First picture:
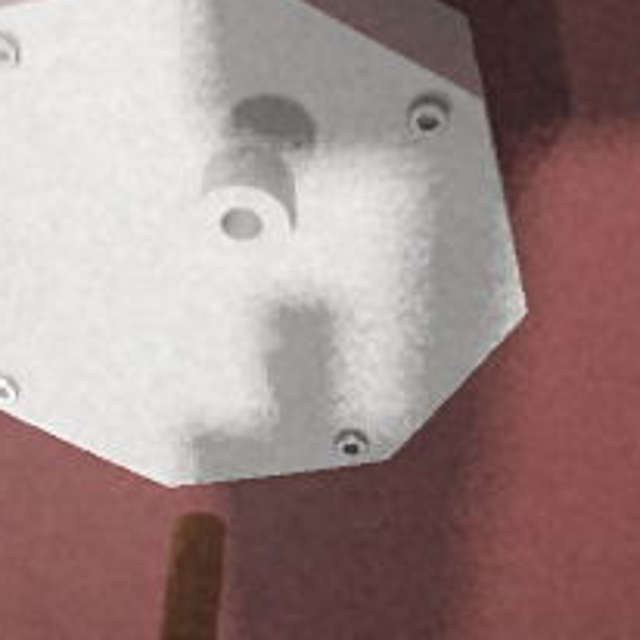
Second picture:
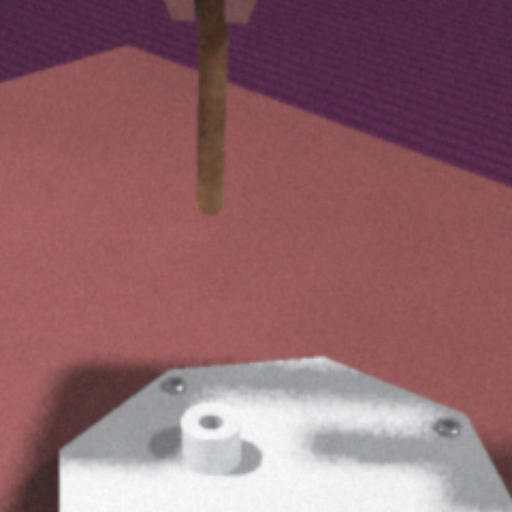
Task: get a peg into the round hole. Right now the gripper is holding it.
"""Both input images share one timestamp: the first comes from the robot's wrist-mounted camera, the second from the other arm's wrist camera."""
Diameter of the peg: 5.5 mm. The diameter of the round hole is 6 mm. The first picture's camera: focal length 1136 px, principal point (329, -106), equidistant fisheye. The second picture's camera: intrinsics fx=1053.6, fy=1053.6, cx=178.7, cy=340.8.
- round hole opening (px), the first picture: (241, 226)
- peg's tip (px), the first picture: (200, 521)
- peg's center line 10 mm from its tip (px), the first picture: (192, 596)
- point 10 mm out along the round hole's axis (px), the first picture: (234, 268)
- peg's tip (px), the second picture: (209, 211)
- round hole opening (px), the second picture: (211, 420)
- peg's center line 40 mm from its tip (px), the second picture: (213, 14)
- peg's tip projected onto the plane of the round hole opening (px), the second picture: (212, 418)
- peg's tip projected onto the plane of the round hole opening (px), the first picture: (246, 226)
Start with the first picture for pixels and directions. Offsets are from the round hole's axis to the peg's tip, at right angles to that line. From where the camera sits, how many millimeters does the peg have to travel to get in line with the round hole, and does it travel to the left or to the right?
0.8 mm, to the left
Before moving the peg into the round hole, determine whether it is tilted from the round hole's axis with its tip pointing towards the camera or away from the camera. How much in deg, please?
towards, 1°
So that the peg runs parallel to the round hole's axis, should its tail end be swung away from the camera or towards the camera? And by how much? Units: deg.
towards, 1°
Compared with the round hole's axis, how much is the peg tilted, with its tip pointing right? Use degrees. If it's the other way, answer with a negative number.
-2
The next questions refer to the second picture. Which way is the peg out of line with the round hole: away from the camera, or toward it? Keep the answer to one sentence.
It is out of line away from the camera.
